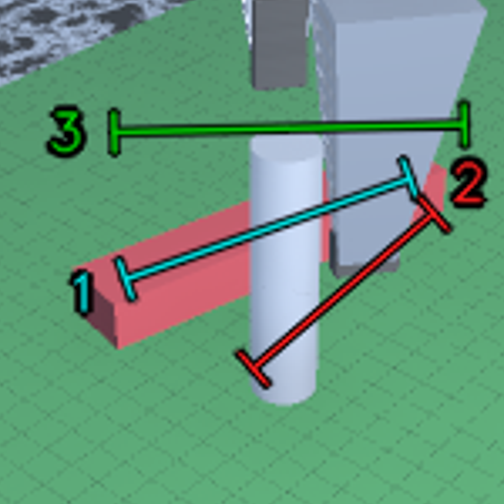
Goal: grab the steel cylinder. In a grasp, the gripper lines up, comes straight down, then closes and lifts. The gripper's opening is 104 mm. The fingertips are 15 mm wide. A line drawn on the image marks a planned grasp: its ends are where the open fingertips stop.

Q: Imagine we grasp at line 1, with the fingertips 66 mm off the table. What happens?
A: It's held firmly, and lifts cleanly.
